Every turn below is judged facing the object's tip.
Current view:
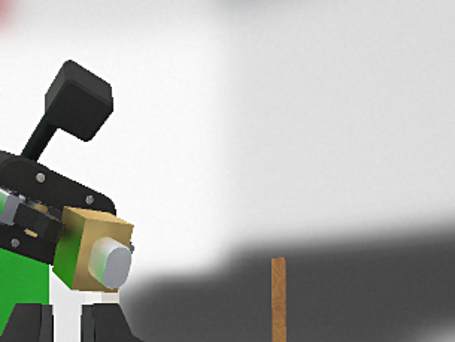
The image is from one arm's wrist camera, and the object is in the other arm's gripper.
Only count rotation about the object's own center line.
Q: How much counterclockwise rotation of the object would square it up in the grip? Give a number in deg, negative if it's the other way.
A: -13.3
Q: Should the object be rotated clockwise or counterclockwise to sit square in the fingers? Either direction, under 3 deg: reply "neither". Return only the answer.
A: Clockwise
